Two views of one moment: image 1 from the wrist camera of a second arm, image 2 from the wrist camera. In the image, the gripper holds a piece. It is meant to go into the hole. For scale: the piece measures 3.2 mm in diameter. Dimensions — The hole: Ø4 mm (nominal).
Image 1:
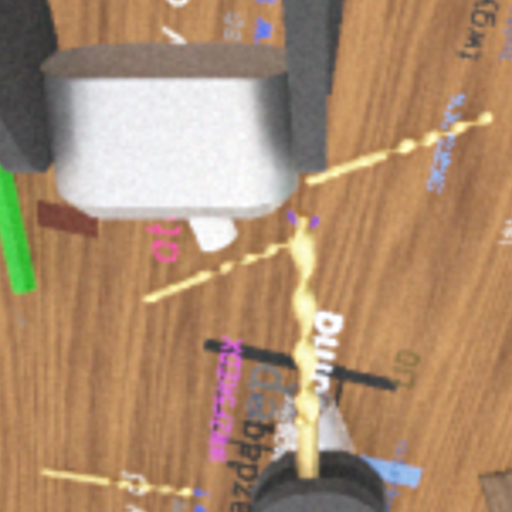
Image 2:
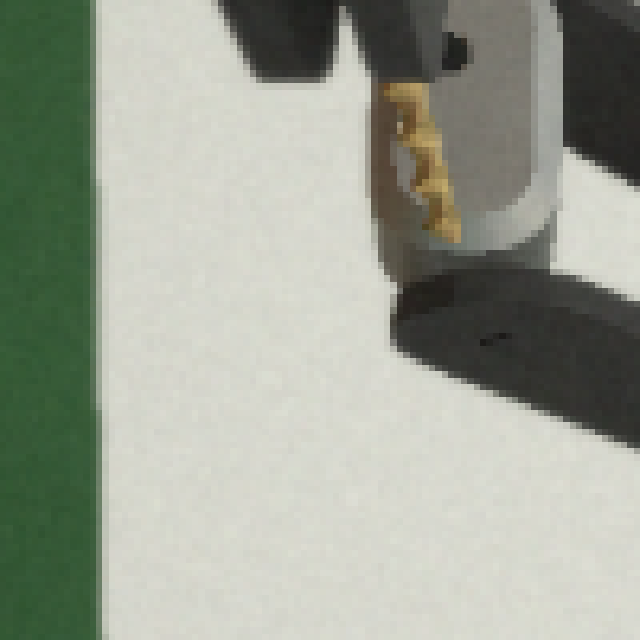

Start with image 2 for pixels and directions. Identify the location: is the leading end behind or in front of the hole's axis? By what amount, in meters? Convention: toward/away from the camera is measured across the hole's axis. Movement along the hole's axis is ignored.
In front, 0.0176 m

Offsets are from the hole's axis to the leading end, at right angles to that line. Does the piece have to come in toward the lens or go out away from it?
out

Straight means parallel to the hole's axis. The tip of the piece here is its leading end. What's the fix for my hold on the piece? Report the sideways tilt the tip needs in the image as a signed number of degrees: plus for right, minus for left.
-5.3°

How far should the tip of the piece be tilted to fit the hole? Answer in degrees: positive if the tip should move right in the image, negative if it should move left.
-5.3°

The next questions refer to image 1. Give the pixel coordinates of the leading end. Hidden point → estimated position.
(301, 212)

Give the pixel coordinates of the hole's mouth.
(152, 194)

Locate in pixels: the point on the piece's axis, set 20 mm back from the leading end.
(305, 350)

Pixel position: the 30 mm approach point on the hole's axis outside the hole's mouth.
(173, 408)

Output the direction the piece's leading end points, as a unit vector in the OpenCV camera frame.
[-0.01, -0.81, -0.59]

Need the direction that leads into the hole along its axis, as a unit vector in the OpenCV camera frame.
[0.00, -0.86, -0.51]

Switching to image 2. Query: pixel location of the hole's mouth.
(446, 52)

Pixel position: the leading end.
(443, 231)

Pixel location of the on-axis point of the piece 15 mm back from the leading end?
(421, 151)

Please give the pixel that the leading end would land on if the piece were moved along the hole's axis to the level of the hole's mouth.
(444, 241)

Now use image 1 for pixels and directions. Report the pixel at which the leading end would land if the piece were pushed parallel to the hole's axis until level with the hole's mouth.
(301, 195)

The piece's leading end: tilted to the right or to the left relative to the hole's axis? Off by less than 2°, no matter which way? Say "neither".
neither

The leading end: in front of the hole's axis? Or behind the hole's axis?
In front

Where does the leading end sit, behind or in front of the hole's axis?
In front
